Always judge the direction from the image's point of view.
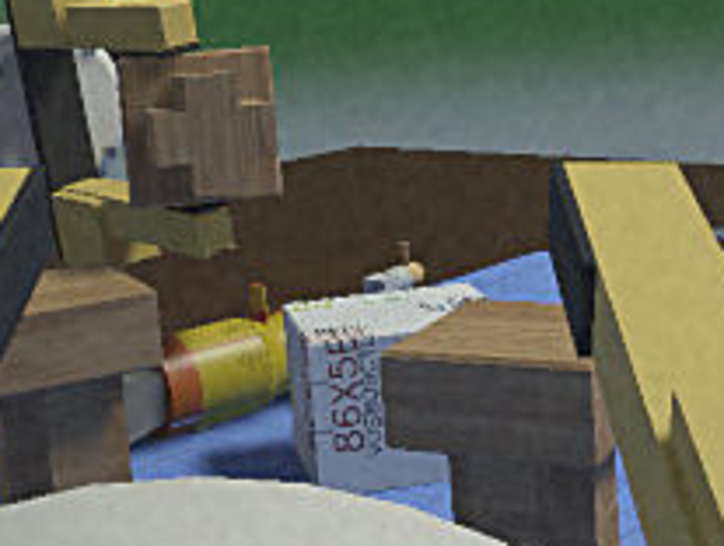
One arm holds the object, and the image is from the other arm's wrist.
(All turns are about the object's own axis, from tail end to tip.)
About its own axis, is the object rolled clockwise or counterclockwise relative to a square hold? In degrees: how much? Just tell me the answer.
Clockwise, 6°

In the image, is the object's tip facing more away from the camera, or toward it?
Toward
